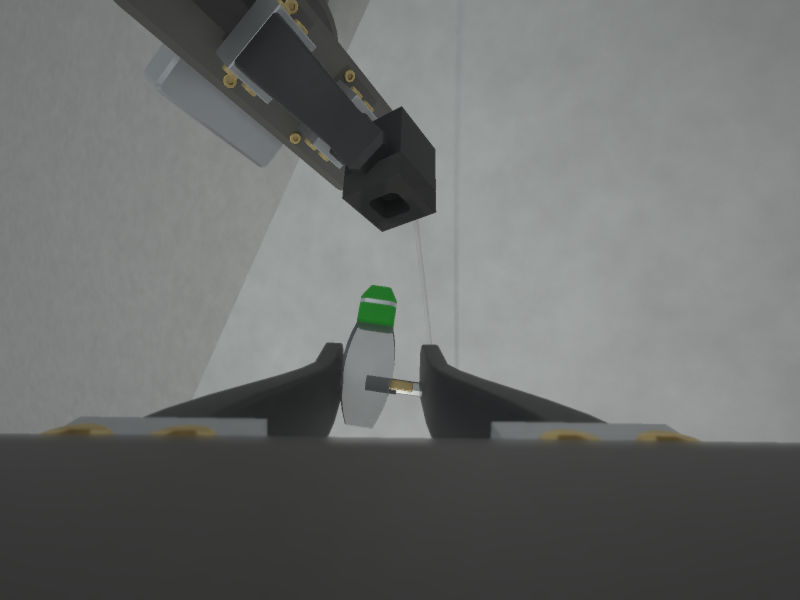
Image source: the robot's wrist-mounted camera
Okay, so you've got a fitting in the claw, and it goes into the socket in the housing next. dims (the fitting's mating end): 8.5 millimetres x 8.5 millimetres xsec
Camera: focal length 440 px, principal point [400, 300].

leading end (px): [381, 290]
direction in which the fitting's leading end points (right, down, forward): [0.14, -0.92, 0.36]
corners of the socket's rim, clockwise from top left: [366, 203], [394, 191], [413, 210], [385, 220]
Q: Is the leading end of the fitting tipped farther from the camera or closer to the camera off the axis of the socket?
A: closer
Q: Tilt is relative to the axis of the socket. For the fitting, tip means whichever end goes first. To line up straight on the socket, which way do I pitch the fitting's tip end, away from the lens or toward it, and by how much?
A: Away from the lens, 4°
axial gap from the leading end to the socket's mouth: 26.5 mm
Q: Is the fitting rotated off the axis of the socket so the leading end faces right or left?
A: right
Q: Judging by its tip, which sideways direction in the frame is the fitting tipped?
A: Right
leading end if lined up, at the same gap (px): [386, 293]
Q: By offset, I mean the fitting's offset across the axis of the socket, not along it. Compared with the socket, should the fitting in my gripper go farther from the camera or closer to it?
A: It should go farther from the camera.
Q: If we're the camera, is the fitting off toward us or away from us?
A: toward us
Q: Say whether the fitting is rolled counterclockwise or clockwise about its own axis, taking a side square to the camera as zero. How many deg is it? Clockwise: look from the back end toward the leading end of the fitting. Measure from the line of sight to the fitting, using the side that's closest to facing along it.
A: counterclockwise, 4°
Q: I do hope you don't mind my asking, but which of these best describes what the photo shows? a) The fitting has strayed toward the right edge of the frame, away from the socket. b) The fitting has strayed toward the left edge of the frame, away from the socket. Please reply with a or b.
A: b
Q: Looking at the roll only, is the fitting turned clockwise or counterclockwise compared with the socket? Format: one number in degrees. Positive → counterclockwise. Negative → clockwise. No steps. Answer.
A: -36
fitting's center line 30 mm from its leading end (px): [360, 415]
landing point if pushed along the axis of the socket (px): [385, 202]
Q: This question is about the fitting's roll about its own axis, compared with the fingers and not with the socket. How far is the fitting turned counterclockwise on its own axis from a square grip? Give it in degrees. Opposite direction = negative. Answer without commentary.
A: 0
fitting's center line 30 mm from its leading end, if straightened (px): [375, 414]
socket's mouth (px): [390, 206]
